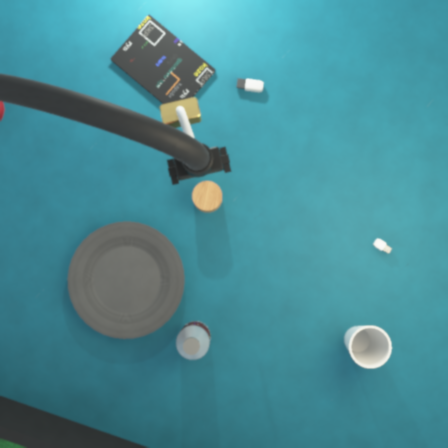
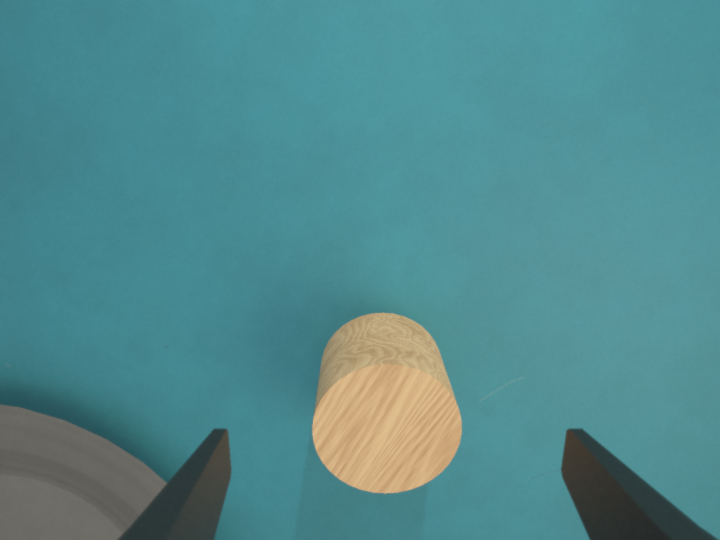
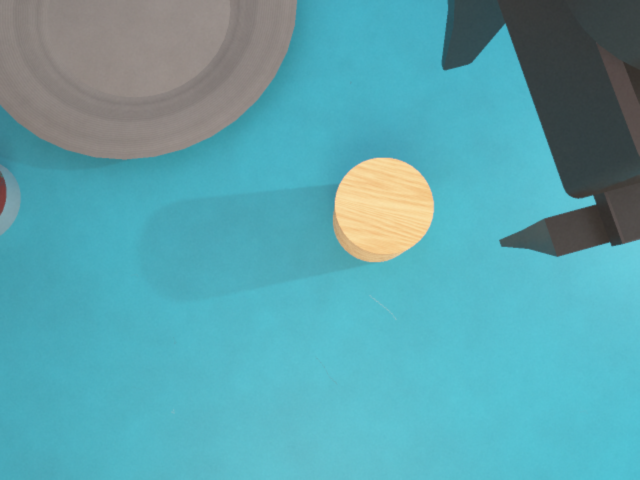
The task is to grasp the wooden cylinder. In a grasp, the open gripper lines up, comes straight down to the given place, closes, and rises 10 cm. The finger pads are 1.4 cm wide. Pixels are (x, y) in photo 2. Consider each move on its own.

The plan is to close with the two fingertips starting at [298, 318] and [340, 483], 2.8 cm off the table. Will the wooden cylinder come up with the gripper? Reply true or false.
false

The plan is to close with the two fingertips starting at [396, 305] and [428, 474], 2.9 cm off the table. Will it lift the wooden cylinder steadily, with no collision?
Yes

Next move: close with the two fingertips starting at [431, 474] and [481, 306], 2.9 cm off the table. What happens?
It slips out as the fingers close.
